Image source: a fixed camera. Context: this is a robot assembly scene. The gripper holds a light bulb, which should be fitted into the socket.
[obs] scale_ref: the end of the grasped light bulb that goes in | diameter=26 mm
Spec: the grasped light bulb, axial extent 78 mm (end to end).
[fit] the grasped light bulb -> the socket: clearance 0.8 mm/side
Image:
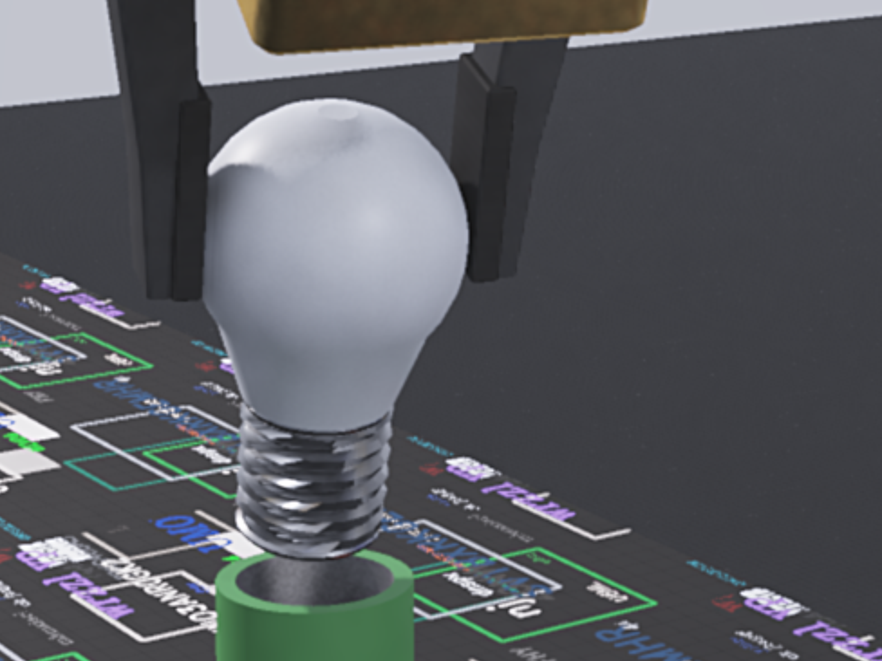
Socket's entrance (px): [314, 578]
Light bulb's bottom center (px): [308, 525]
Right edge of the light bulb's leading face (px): [376, 527]
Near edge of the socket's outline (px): [315, 606]
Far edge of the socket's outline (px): [314, 552]
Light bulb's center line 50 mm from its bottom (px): [327, 264]
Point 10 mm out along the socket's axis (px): [314, 523]
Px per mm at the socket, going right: 5.8
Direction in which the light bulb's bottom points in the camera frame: [-0.09, 0.92, 0.38]
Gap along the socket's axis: 9.8 mm
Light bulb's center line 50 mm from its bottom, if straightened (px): [306, 241]
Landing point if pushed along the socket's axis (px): [309, 579]
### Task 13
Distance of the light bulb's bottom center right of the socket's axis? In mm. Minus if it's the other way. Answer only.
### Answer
-0.9
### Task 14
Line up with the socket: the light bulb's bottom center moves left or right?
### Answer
Right
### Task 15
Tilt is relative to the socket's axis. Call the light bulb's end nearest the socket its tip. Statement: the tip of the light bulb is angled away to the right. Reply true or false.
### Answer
false
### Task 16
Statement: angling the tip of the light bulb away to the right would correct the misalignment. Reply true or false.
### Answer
true
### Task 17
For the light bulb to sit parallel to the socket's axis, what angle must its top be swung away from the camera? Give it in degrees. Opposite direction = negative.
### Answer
13
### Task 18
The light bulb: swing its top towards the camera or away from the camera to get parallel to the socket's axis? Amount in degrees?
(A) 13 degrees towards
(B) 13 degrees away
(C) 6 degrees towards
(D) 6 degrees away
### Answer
B
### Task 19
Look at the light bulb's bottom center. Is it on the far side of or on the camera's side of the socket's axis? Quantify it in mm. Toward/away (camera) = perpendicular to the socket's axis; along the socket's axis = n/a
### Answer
Camera's side, 0.5 mm
